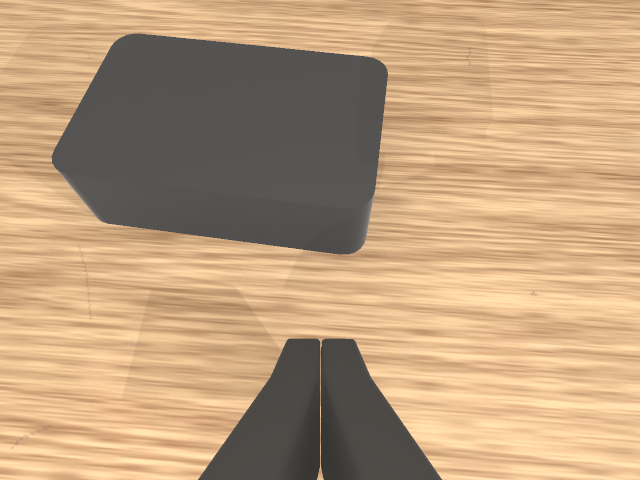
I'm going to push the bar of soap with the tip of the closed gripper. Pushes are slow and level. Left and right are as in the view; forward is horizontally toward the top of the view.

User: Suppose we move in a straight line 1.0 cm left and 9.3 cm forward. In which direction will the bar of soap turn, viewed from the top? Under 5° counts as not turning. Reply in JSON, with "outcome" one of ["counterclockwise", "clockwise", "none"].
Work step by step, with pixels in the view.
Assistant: The push goes from (320, 382) to (293, 109).
In the view, it goes mostly up.
The center of mass is at (237, 140).
The push's line passes right of the center of mass.
Pushing up, right of the center of mass, turns it counterclockwise.
Answer: {"outcome": "counterclockwise"}

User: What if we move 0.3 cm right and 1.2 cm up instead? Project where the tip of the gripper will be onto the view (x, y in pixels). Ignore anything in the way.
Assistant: (333, 371)

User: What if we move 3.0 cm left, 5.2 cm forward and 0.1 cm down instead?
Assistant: (224, 210)
